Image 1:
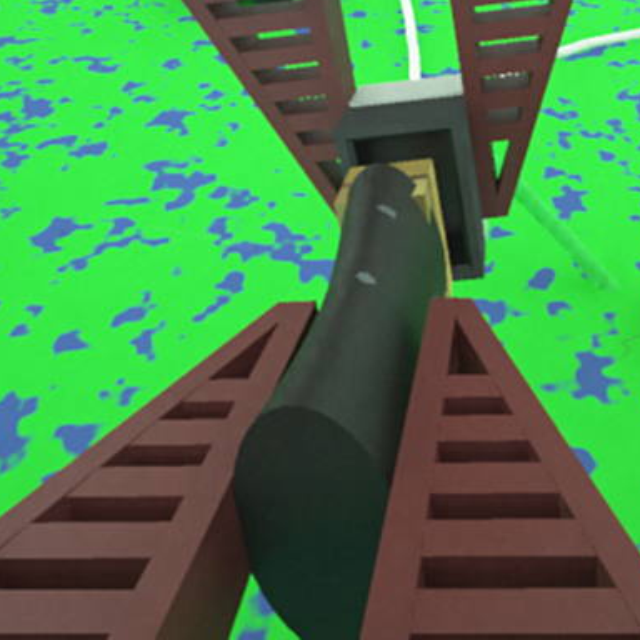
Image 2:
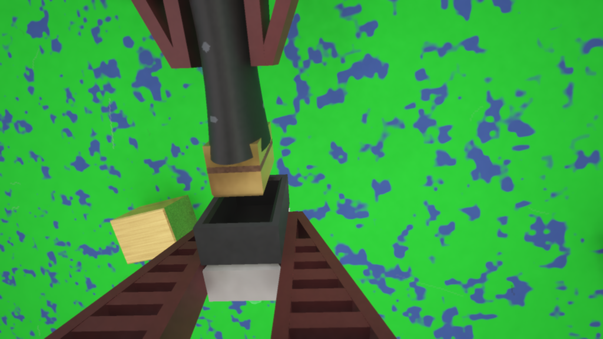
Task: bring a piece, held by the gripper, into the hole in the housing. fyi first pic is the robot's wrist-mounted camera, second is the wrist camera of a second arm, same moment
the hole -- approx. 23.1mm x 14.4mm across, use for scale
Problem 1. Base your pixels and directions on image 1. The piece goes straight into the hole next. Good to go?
Yes. It's lined up and straight, so slide it straight in.
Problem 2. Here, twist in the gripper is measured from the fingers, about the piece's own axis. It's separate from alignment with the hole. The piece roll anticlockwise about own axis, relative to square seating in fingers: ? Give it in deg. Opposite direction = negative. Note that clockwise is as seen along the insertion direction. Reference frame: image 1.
4
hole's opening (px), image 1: (411, 207)
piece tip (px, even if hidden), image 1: (403, 223)
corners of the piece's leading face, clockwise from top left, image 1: (354, 168), (430, 159), (450, 275), (378, 283)
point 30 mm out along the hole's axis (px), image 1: (381, 321)
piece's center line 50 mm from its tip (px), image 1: (336, 492)
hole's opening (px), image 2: (248, 196)
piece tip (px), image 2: (247, 178)
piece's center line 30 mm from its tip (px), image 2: (230, 57)
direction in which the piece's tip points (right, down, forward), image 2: [0.05, 0.93, 0.36]
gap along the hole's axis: 6 mm
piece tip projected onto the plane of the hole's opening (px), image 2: (249, 196)
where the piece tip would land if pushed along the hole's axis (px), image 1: (408, 206)
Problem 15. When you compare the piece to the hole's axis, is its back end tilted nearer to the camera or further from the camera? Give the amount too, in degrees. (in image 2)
0°
